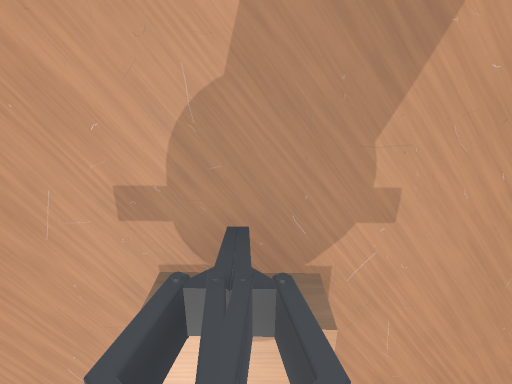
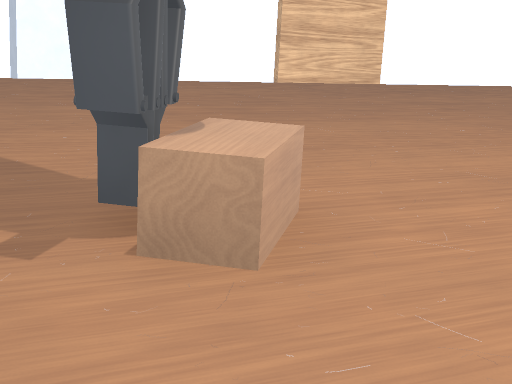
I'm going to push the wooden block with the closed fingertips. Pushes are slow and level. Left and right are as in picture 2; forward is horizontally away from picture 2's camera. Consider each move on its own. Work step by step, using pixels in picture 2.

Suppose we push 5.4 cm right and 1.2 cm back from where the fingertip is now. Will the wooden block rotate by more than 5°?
Center of mass: (230, 183)
Path: (127, 202) to (246, 215)
The line of the push goes through the center of mass.
That leaves almost no lever to turn it.
Answer: No

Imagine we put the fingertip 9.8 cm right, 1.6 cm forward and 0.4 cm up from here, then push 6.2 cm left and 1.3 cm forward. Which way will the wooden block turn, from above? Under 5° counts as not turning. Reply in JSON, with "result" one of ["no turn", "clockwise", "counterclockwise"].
Center of mass: (230, 183)
Path: (342, 196) to (213, 183)
Looking along the push, its line passes 3.7 cm right of the center of mass.
Pushing on the right turns it counterclockwise.
Answer: {"result": "counterclockwise"}
